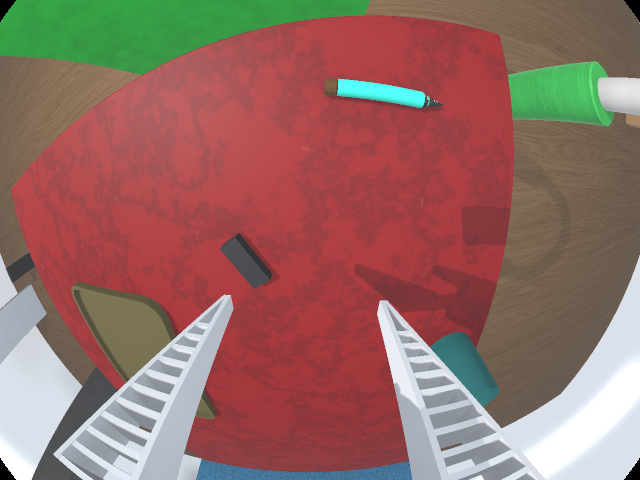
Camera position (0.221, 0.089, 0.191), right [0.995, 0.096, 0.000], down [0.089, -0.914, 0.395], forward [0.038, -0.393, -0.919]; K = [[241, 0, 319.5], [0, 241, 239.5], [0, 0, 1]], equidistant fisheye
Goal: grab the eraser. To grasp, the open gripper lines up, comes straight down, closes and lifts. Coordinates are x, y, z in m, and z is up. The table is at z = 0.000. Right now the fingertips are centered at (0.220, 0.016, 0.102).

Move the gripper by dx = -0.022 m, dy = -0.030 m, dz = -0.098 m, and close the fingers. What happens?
A finger hits the eraser on the way in.

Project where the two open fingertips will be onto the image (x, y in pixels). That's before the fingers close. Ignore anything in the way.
(245, 259) and (324, 262)

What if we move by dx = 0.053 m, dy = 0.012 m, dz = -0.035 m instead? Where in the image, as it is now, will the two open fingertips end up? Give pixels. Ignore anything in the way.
(339, 258) and (447, 259)

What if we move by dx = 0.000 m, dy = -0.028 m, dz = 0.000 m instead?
(237, 340) and (366, 345)

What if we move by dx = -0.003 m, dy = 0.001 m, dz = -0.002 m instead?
(227, 296) and (372, 302)

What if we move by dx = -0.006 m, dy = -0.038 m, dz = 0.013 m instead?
(223, 366) and (354, 374)

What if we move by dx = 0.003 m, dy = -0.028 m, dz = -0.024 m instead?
(252, 313) and (366, 317)

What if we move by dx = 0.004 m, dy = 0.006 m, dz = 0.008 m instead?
(234, 303) and (394, 308)

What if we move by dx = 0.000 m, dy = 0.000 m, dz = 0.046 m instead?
(198, 377) and (401, 386)

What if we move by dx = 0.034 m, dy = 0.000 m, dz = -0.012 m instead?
(303, 294) and (431, 293)
